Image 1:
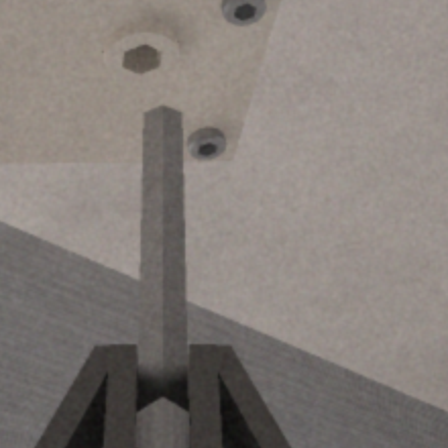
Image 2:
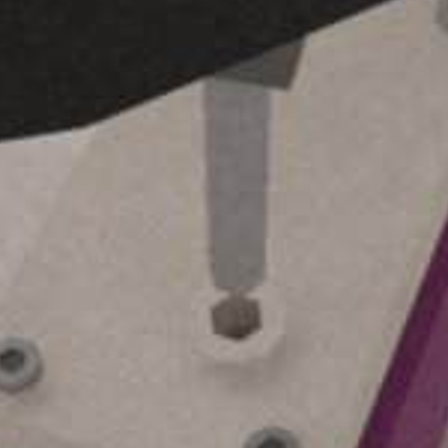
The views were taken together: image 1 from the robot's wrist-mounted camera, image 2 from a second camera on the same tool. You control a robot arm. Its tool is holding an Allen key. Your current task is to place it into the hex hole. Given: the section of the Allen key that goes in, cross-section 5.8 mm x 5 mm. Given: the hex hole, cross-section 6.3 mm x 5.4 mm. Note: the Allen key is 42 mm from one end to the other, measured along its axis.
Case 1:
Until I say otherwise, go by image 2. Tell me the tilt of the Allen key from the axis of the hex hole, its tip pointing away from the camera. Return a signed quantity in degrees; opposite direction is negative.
-6
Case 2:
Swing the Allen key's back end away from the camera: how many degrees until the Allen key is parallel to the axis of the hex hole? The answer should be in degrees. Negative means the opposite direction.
-6
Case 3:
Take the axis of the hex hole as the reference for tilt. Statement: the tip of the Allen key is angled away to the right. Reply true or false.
false
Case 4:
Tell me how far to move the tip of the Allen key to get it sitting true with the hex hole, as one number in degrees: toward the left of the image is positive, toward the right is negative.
-3°
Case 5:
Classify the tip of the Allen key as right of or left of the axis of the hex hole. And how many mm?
0 mm
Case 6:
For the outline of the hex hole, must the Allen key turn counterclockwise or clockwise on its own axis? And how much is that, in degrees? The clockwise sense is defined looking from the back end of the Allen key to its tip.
Clockwise, 8°
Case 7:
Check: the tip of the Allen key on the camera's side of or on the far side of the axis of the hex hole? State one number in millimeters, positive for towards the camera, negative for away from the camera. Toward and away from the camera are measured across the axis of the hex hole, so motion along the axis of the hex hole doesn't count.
+2
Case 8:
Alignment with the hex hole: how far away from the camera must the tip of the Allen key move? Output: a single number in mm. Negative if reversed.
+2
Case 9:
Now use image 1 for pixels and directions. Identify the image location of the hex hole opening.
(142, 59)
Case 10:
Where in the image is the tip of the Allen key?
(162, 117)
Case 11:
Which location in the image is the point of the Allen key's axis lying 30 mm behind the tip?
(162, 351)
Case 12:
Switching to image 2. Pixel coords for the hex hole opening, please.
(236, 317)
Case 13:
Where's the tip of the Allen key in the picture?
(236, 276)
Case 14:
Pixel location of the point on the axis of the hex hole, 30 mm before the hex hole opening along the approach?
(220, 145)
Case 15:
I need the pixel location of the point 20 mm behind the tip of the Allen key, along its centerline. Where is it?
(236, 132)
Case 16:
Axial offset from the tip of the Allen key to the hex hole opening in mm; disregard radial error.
11 mm
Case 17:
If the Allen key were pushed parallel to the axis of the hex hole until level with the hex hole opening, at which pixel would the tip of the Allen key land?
(241, 331)
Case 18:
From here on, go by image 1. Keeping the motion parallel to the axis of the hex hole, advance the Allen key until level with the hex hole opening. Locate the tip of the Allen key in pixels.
(153, 53)
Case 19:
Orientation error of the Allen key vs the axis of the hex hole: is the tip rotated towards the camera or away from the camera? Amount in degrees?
Away, 2°
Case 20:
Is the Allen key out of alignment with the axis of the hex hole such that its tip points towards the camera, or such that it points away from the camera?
Away
